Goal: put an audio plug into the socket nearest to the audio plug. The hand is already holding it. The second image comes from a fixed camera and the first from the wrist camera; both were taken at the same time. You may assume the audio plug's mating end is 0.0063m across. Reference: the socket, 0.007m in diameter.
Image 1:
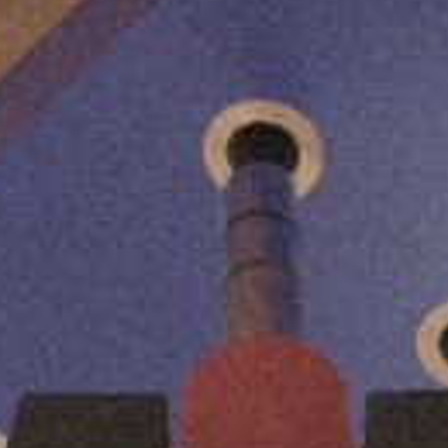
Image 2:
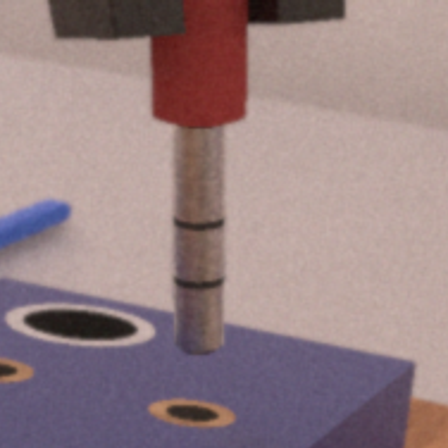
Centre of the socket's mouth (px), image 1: (262, 153)
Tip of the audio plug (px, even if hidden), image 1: (260, 189)
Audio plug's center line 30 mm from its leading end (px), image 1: (264, 406)
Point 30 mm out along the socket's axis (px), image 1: (215, 357)
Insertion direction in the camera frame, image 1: [0.12, -0.41, 0.90]
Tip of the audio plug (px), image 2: (198, 349)
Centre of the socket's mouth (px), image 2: (192, 413)
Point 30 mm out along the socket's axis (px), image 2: (216, 181)
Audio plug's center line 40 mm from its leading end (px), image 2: (199, 29)
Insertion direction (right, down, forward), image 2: [-0.11, 0.93, 0.36]
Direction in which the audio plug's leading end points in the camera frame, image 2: [-0.01, 0.89, 0.45]
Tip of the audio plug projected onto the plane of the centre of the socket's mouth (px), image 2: (191, 418)
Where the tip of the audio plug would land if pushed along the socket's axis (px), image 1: (272, 137)

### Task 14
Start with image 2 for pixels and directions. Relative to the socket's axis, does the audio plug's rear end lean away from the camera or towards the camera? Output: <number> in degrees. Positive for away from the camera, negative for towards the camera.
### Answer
-5

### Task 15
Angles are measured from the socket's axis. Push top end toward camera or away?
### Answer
away

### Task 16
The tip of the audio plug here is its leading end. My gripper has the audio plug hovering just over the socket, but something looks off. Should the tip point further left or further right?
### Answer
Further left.

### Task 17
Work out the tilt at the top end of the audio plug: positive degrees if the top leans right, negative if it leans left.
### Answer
-6°
